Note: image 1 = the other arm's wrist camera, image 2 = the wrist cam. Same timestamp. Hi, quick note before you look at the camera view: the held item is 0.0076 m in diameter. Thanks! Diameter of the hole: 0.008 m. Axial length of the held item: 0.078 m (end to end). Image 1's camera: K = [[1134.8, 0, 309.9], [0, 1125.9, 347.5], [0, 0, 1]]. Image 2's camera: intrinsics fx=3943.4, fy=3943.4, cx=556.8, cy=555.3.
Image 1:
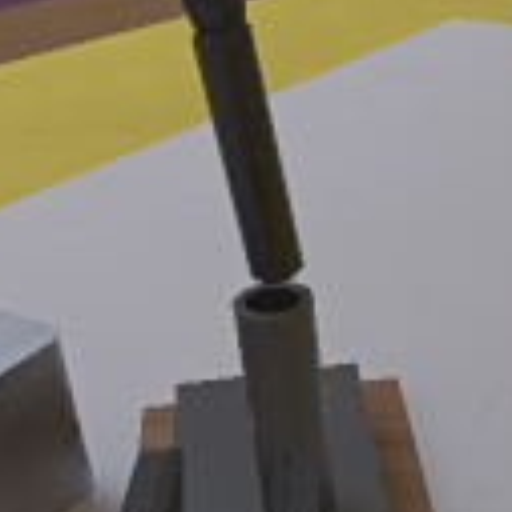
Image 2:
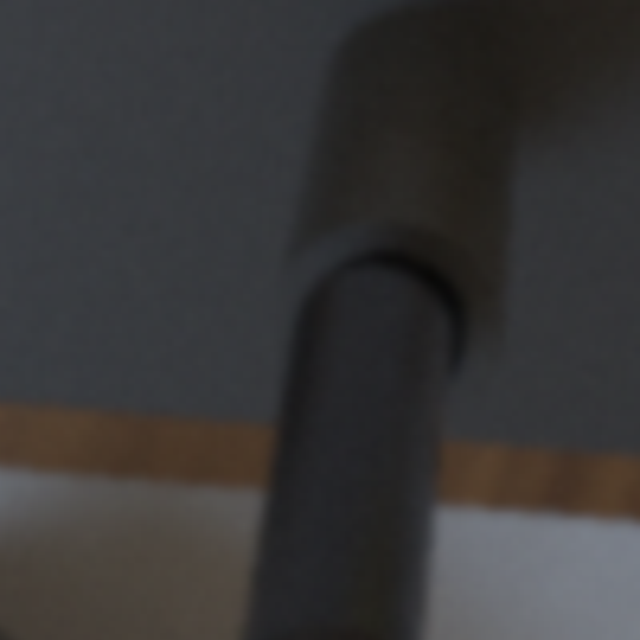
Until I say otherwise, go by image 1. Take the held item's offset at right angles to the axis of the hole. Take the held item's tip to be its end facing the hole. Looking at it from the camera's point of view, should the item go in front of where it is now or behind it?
front
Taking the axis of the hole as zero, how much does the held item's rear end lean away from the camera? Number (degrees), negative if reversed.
0
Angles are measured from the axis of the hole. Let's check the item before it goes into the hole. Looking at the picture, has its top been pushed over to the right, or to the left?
Left
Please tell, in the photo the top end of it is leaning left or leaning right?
left
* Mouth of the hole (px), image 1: [272, 299]
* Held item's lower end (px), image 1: [278, 273]
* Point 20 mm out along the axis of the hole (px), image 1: [255, 165]
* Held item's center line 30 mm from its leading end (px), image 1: [228, 64]
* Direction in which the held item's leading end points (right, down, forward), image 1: [0.19, 0.84, 0.50]
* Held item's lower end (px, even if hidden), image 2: [372, 332]
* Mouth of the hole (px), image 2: [387, 331]
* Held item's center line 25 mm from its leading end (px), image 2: [339, 592]
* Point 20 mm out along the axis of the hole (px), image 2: [366, 490]
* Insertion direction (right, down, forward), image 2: [0.01, -0.40, 0.92]
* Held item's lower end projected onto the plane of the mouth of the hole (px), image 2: [375, 306]
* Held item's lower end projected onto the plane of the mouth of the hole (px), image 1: [281, 296]
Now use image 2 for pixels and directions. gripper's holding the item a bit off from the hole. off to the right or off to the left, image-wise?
to the left
